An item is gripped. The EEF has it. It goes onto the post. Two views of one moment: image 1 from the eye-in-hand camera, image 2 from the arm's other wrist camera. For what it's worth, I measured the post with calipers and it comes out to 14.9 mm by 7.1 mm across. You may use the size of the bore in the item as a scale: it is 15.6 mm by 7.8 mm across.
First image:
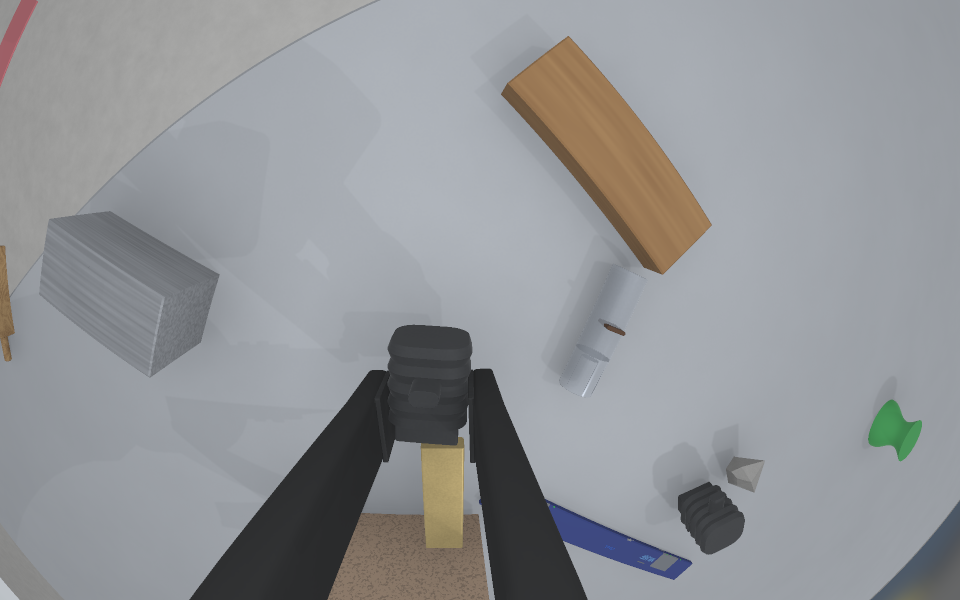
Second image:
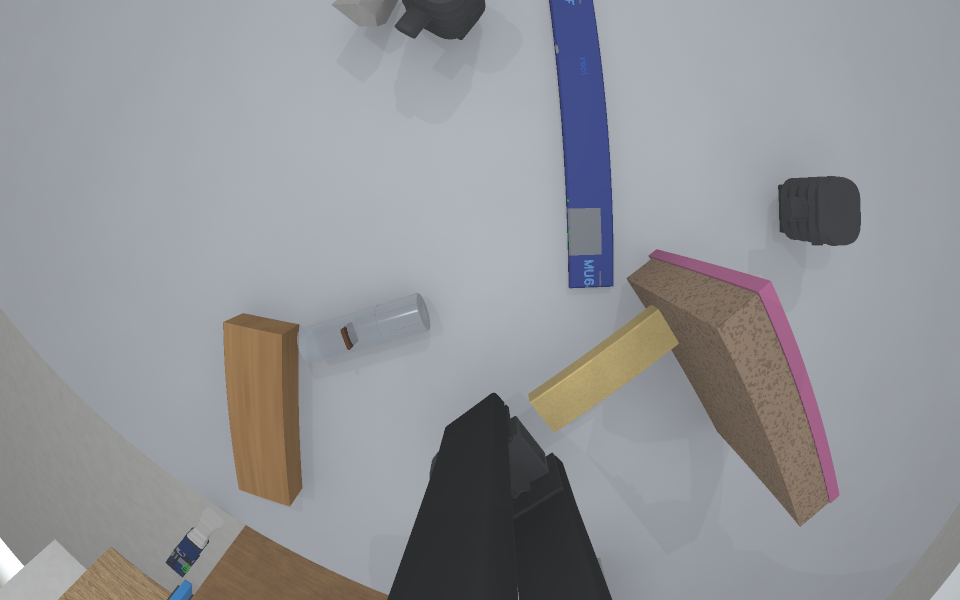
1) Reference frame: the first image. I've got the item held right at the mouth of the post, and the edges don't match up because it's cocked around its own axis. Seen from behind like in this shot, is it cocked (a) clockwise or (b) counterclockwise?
a
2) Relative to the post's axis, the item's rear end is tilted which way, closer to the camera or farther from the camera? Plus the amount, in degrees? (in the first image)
0°
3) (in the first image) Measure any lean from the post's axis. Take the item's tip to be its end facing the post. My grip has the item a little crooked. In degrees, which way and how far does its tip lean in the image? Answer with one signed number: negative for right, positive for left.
3°
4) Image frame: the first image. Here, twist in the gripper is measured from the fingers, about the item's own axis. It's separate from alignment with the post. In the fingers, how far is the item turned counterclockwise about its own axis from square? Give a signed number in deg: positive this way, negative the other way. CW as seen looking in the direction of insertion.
0
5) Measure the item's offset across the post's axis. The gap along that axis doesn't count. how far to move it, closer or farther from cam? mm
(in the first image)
farther, 6 mm
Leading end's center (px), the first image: [427, 434]
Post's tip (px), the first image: [442, 442]
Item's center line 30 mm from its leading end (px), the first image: [430, 348]
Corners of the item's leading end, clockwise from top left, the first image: [400, 422], [458, 426], [457, 446], [394, 441]
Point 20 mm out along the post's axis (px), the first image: [442, 391]
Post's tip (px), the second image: [541, 413]
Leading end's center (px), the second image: [532, 443]
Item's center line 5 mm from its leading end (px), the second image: [519, 451]
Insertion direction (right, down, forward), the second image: [0.79, -0.59, -0.18]
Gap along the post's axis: 8 mm
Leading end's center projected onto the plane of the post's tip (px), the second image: [551, 431]
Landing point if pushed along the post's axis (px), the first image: [428, 452]
